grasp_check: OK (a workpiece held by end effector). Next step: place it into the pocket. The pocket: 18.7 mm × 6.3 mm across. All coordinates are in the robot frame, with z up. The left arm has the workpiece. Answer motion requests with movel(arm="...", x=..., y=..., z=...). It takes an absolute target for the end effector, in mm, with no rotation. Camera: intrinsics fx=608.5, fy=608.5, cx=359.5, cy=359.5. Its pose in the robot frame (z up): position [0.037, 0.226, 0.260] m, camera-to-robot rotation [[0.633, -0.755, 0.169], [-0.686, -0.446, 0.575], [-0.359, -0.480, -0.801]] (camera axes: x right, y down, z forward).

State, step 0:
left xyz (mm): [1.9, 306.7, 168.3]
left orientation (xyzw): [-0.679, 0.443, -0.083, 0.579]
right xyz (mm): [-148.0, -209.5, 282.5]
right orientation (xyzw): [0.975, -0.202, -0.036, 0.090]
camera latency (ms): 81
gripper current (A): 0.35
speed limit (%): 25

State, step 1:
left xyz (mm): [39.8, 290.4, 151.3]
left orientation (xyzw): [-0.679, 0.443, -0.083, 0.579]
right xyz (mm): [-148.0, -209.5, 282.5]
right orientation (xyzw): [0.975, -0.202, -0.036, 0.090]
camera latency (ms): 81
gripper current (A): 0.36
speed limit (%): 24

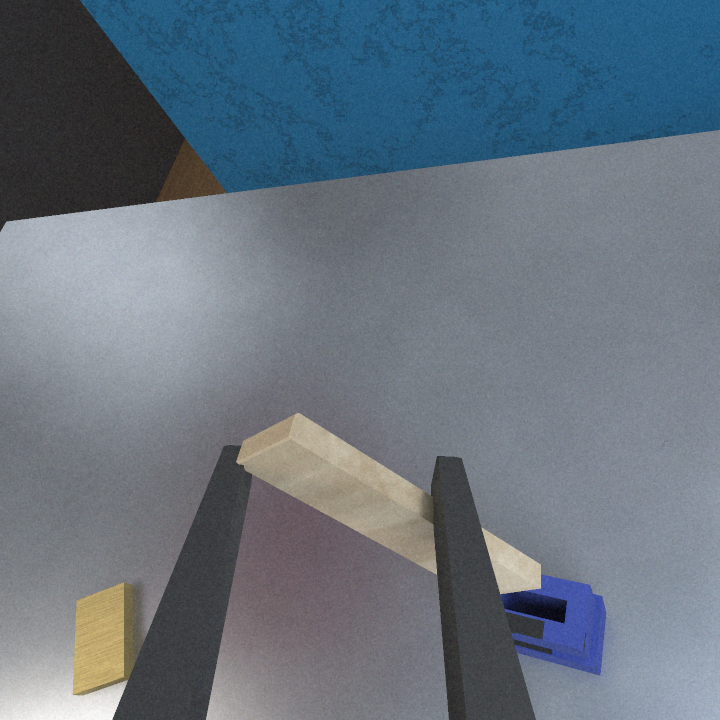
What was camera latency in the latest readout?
81 ms

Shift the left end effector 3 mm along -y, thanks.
movel(arm="left", x=39.8, y=287.4, z=151.3)

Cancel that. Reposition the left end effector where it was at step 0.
movel(arm="left", x=1.9, y=306.7, z=168.3)
